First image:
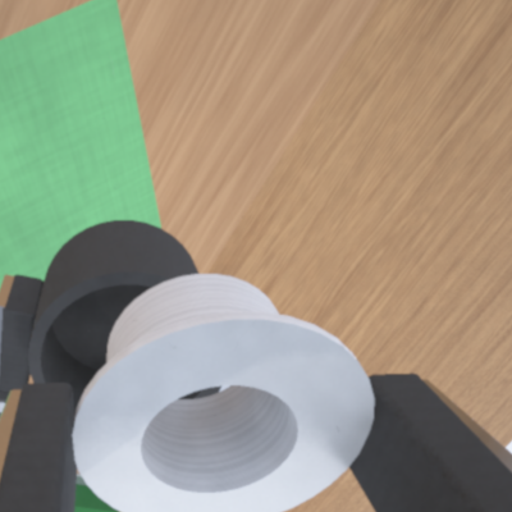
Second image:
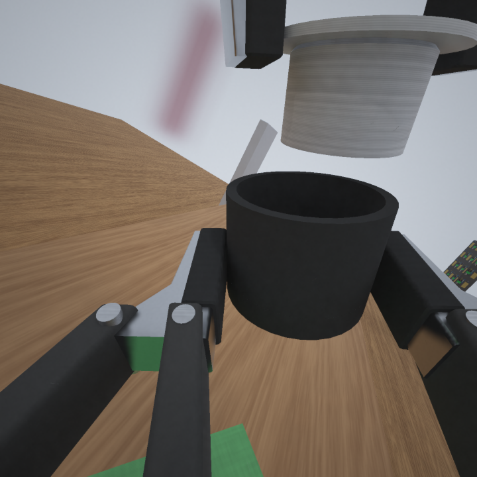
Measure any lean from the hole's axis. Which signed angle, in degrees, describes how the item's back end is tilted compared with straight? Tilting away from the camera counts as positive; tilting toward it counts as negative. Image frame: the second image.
-3°

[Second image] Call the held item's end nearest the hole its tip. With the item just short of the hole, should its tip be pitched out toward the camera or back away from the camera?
Out toward the camera

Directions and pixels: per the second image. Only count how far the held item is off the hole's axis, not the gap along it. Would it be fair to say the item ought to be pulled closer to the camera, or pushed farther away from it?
pulled

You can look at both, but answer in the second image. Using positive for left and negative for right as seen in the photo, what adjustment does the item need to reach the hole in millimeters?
+7 mm

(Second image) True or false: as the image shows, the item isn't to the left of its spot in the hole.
True

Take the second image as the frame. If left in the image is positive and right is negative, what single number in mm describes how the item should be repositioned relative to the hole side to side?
+7 mm

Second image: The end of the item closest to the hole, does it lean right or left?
It leans left.

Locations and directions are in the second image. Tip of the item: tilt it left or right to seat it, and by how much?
Right by 2°
